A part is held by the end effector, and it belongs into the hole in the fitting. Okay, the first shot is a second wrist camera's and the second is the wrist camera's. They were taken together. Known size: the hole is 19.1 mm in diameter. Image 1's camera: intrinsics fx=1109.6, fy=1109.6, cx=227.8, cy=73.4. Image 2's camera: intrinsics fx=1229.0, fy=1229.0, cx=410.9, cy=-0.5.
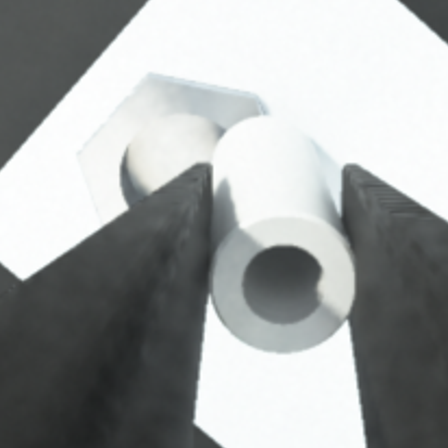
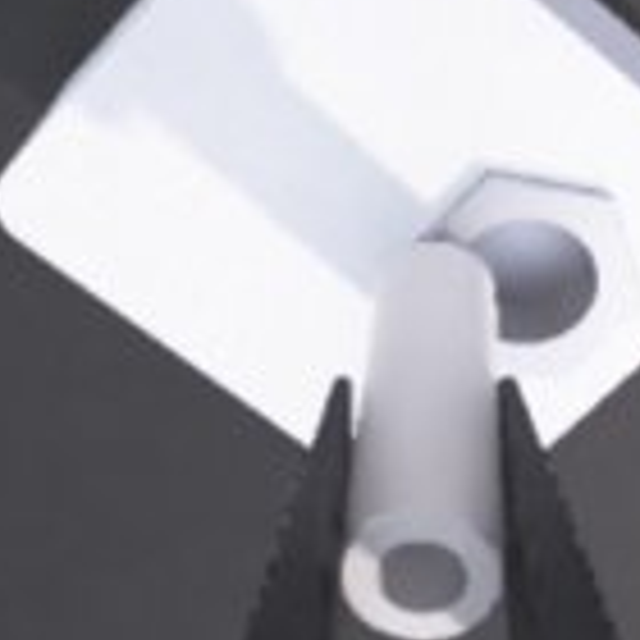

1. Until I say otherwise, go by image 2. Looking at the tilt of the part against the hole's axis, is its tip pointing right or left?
right
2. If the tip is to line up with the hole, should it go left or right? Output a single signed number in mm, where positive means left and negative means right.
-12
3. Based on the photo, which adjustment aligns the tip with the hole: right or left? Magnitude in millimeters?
right, 12 mm
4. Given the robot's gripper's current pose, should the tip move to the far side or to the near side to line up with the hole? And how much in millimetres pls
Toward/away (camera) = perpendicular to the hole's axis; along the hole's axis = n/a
near side, 1 mm
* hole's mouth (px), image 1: [183, 177]
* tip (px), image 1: [265, 169]
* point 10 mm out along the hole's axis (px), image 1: [179, 196]
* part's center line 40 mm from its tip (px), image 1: [279, 258]
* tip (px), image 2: [434, 294]
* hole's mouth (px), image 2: [526, 283]
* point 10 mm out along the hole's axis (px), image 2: [532, 327]
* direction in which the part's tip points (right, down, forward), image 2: [0.04, -0.33, 0.94]
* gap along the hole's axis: 0 mm
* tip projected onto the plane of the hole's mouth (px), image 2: [434, 292]
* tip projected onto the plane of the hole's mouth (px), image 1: [265, 168]
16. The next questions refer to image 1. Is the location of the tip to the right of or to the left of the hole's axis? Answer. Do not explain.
right
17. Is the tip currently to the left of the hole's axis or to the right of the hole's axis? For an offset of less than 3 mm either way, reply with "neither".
right
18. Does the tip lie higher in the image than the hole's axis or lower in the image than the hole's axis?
higher
